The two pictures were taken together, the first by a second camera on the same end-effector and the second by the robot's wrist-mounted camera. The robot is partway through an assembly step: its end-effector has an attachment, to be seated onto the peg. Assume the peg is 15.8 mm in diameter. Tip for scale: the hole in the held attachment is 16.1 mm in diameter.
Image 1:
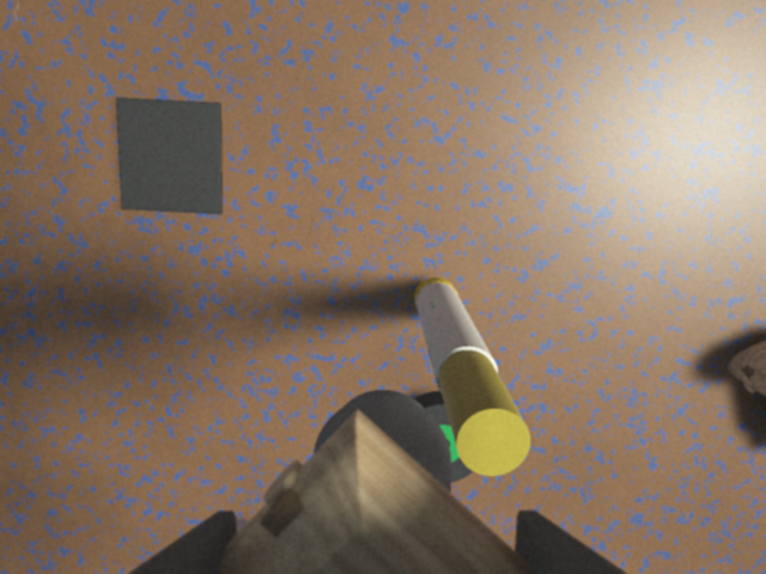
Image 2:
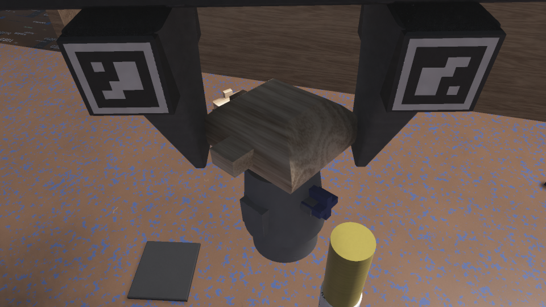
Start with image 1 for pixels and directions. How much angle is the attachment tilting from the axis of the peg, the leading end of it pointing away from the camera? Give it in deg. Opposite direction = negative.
6

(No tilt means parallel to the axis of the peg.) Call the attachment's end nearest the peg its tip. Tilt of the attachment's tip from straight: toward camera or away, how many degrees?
Away, 6°

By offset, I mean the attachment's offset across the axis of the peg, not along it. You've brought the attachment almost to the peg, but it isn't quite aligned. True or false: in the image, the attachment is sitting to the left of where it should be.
True

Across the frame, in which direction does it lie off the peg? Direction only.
left

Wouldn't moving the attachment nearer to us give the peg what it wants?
No

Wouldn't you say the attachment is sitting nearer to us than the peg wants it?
Yes
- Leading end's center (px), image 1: (383,440)
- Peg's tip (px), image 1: (493,442)
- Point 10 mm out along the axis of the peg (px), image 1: (503,467)
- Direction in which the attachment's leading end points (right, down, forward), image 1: [0.03, -0.14, 0.99]
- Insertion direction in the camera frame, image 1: [0.00, -0.24, 0.97]
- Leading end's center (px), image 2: (285,235)
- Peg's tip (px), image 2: (353,240)
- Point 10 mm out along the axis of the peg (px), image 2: (356,223)
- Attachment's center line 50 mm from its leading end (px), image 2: (279,114)
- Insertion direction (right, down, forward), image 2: [0.02, 0.73, 0.68]
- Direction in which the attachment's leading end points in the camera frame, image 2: [0.05, 0.79, 0.61]
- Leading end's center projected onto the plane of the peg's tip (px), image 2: (285,238)
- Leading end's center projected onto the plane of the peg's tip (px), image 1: (383,437)
